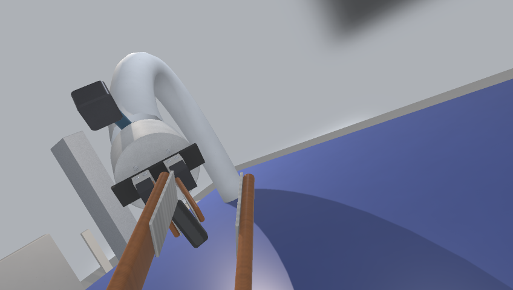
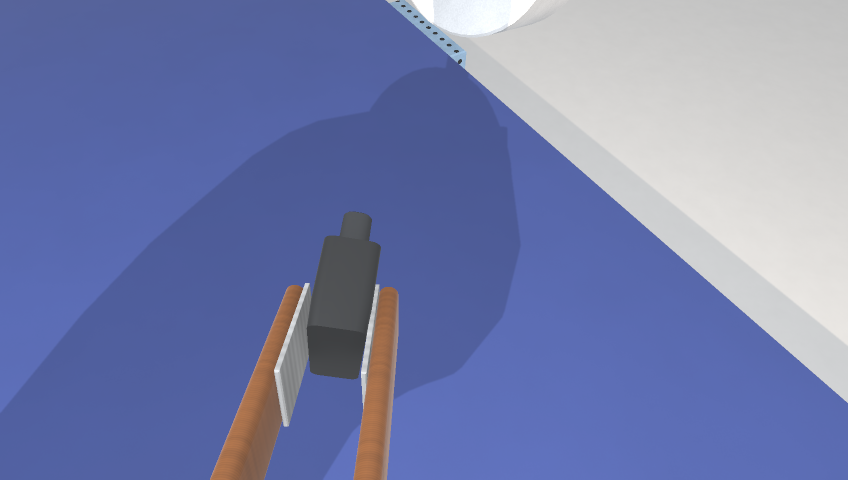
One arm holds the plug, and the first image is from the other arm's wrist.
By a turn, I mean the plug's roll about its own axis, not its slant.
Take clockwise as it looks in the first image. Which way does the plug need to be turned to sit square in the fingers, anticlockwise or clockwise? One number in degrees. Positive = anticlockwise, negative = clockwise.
-9
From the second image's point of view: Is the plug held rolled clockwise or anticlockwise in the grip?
Clockwise
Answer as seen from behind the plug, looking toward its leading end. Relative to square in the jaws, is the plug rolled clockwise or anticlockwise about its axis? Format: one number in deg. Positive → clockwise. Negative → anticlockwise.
+9
